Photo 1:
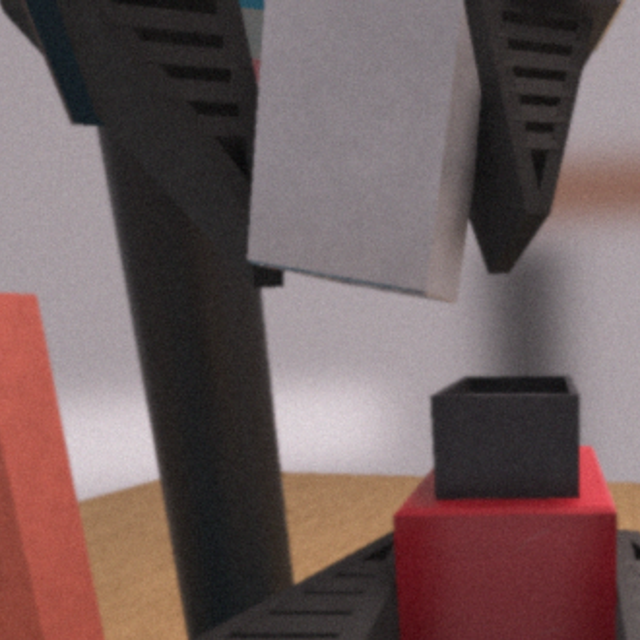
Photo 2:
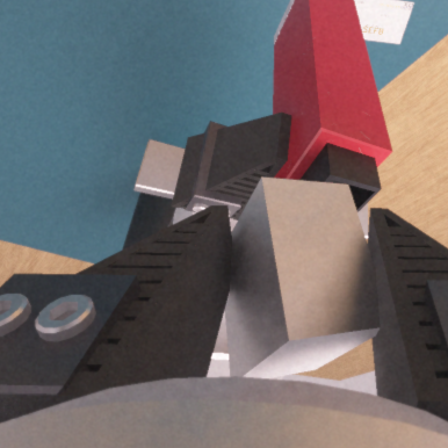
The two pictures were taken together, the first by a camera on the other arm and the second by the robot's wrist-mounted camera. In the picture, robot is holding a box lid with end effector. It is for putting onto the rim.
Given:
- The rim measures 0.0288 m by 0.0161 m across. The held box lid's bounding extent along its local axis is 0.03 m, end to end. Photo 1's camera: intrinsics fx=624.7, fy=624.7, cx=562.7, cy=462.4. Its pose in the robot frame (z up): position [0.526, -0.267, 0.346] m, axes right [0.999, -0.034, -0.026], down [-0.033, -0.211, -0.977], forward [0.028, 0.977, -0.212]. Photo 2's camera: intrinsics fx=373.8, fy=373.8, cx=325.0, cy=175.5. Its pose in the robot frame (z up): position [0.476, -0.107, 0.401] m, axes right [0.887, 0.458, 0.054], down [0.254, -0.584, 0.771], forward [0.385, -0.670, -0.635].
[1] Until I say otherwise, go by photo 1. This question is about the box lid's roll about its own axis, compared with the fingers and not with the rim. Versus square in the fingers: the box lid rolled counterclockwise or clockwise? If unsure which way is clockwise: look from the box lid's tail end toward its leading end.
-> clockwise
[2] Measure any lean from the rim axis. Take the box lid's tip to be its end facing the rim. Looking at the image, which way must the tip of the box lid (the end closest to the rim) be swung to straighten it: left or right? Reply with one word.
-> right
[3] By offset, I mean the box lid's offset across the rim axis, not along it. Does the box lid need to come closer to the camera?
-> Yes.
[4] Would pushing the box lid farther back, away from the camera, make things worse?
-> Yes
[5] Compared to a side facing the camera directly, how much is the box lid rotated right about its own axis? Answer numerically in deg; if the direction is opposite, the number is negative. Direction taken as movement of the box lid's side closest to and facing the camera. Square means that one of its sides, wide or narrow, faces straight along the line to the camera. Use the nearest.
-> -14
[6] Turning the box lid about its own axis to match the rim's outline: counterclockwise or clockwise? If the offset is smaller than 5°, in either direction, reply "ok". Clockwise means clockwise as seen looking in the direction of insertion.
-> ok
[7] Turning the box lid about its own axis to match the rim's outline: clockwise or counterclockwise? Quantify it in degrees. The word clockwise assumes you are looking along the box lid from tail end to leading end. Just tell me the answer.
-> clockwise, 2°
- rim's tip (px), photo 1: [512, 383]
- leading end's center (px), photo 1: [372, 287]
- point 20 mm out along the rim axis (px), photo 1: [508, 221]
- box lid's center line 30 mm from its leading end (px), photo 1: [398, 48]
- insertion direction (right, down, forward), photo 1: [0.01, 0.98, 0.21]
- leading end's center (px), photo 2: [279, 220]
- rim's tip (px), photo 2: [331, 210]
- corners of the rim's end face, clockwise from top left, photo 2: [330, 174], [381, 189], [331, 238], [285, 229]
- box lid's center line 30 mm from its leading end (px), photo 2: [304, 356]
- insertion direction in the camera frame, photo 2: [-0.07, -0.78, 0.63]
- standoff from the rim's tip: 13 mm
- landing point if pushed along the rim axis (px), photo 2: [279, 177]
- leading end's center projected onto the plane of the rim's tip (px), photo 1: [378, 379]
